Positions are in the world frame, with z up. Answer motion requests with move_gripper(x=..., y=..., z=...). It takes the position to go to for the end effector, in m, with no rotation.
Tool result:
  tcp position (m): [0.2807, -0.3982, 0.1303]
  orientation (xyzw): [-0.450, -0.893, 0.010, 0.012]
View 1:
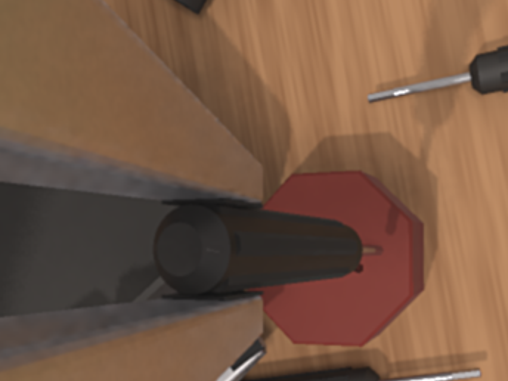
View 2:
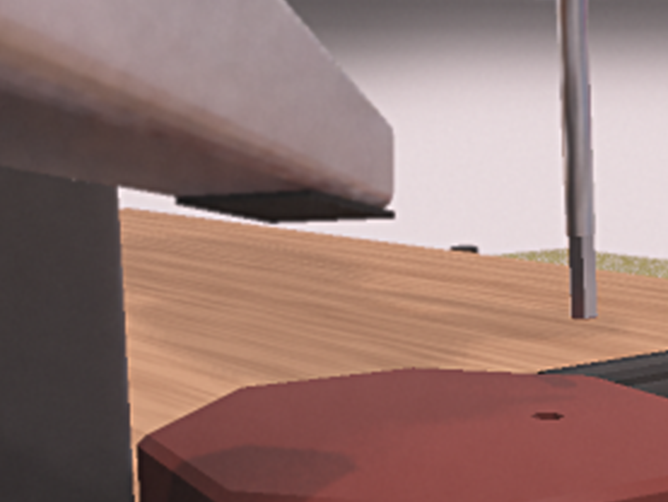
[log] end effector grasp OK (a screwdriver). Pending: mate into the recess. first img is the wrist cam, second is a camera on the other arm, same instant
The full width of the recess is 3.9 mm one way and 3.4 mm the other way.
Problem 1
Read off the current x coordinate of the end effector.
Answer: 0.2807
